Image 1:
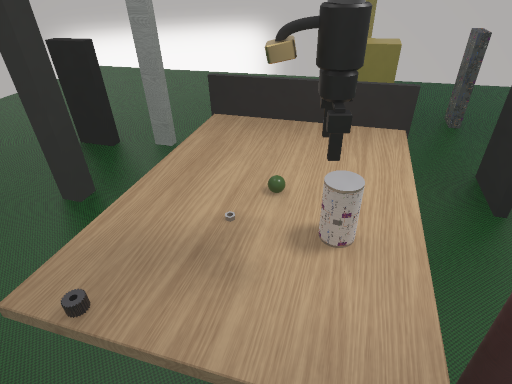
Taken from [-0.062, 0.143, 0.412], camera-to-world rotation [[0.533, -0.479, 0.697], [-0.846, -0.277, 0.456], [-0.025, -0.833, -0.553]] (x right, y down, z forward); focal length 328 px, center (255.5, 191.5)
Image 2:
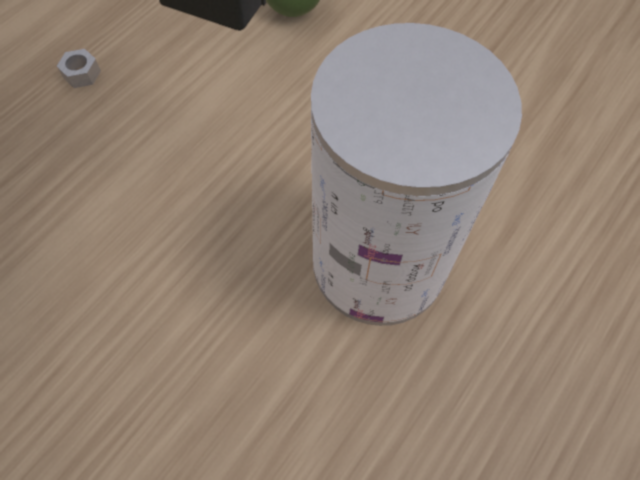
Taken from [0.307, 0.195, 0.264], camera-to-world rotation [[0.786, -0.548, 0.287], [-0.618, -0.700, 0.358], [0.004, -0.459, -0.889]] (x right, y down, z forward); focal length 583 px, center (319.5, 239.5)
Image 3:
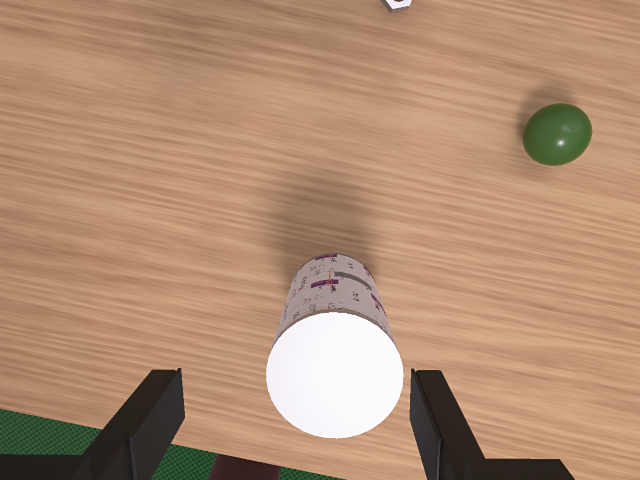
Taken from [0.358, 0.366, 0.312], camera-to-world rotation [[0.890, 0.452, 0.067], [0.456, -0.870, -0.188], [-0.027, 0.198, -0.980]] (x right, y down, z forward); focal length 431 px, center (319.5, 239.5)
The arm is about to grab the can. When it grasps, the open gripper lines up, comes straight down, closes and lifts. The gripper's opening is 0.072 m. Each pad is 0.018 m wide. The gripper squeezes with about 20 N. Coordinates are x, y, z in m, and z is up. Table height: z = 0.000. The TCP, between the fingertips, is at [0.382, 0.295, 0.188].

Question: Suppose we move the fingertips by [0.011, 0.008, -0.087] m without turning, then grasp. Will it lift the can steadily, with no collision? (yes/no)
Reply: no
